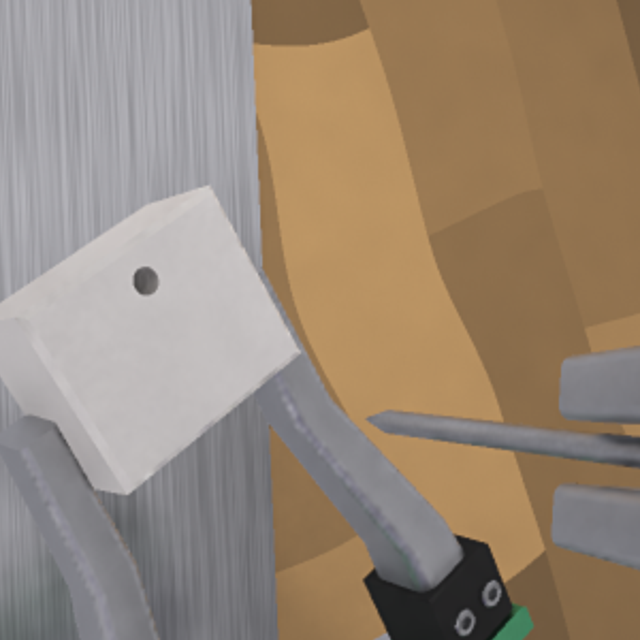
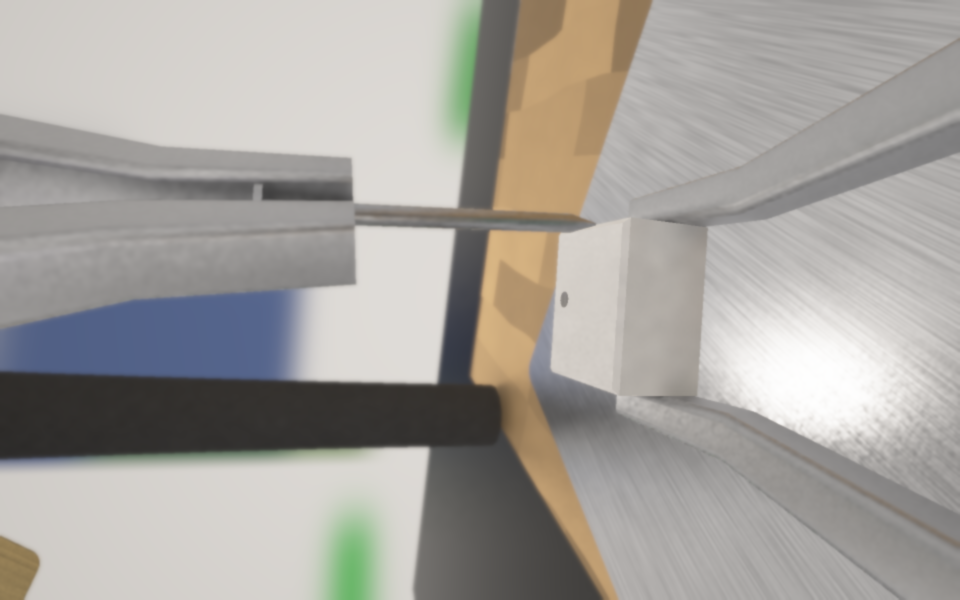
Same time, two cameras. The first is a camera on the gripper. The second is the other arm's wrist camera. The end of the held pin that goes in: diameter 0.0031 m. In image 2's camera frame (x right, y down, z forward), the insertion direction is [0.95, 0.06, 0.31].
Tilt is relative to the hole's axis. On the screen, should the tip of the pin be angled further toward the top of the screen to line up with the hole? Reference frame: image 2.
No
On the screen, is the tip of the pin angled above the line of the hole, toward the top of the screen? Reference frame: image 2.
Yes
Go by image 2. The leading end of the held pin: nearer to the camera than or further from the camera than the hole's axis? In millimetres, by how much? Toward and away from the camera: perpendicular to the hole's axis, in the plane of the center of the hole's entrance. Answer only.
Nearer, 29.3 mm
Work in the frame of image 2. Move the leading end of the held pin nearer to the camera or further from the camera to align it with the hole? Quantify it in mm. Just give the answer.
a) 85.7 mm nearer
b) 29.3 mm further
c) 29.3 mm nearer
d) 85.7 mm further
b
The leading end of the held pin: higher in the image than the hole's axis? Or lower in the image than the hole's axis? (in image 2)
Higher
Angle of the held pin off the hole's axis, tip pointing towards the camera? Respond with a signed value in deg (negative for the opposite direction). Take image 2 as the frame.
-1
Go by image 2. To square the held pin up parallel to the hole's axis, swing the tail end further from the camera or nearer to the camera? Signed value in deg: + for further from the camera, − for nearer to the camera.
+1
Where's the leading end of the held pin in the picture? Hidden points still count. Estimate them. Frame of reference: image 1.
(367, 419)
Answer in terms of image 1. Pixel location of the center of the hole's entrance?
(146, 281)
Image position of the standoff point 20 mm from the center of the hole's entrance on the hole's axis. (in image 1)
(228, 265)
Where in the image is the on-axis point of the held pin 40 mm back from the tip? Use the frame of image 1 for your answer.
(604, 448)
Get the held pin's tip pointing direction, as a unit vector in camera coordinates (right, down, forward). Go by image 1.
[-0.48, -0.07, 0.88]
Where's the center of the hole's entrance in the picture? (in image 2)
(564, 299)
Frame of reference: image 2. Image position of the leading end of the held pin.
(595, 224)
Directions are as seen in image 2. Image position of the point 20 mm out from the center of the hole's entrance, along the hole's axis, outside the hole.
(482, 293)
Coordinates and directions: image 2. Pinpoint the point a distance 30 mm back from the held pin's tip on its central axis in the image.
(416, 216)
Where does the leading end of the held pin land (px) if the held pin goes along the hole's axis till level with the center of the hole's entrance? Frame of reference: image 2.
(655, 231)
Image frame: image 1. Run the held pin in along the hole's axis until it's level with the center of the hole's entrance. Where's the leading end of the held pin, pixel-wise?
(314, 417)
